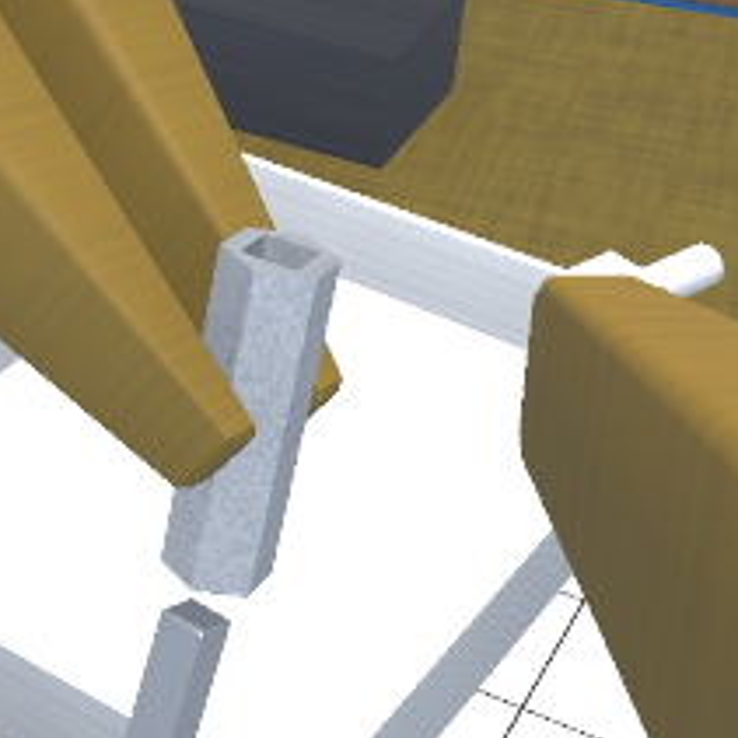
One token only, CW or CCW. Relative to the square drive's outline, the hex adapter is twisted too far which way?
CCW
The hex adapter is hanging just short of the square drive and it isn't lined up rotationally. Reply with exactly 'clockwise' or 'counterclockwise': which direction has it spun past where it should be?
counterclockwise
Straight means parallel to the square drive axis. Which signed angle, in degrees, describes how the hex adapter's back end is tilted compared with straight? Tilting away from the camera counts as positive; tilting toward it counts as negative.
-7°
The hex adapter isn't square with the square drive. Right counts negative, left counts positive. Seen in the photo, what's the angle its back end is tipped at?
4°
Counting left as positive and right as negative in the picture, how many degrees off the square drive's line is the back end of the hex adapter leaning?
4°
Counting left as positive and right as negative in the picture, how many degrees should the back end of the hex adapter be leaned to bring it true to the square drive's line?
-4°
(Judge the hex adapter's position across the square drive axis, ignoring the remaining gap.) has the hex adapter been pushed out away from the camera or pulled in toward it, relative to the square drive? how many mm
pushed out away from the camera, 3.2 mm
